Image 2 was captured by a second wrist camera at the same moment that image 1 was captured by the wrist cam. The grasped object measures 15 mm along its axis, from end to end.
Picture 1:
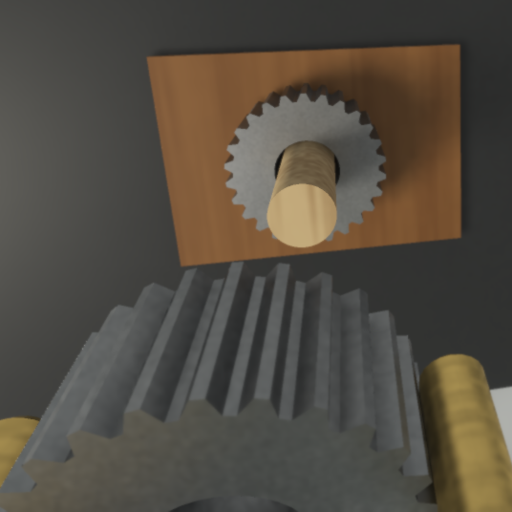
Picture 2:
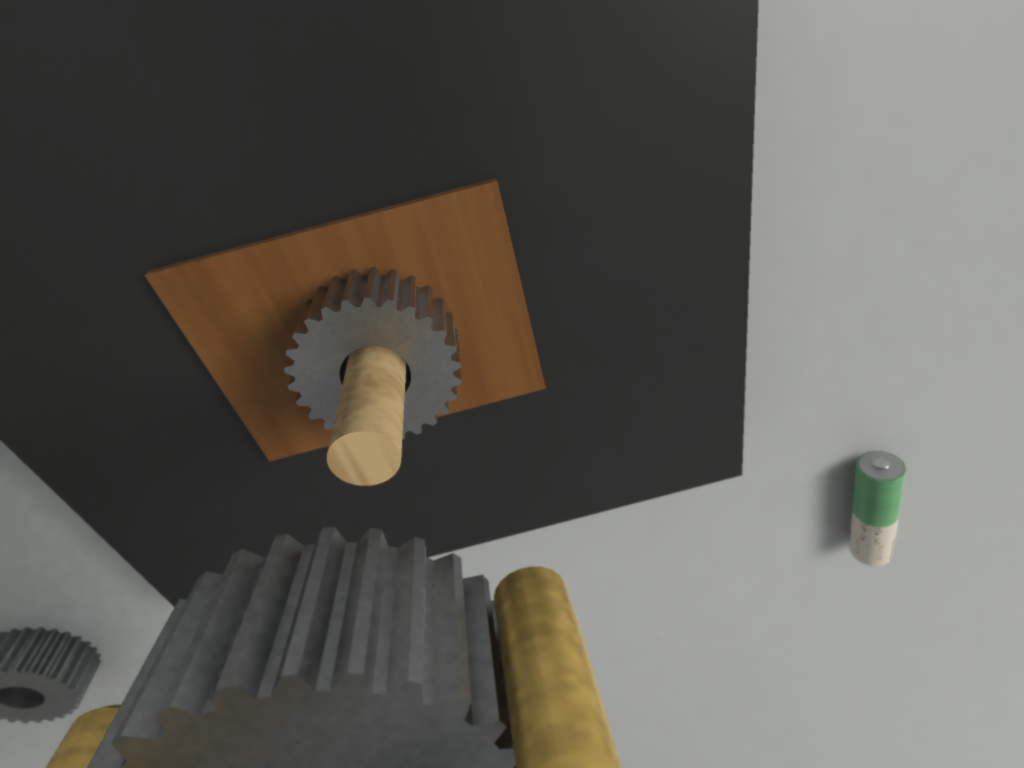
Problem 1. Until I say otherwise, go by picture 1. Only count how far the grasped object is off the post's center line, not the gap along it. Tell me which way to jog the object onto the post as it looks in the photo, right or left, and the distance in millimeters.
Right, 2.3 millimeters

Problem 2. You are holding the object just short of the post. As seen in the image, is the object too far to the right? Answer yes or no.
No

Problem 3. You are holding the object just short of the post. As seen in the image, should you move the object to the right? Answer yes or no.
Yes

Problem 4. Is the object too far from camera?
Yes

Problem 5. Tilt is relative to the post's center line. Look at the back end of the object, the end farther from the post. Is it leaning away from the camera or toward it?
Away

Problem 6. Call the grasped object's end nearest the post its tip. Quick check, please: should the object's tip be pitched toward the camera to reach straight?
No

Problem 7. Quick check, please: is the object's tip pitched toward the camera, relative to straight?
Yes
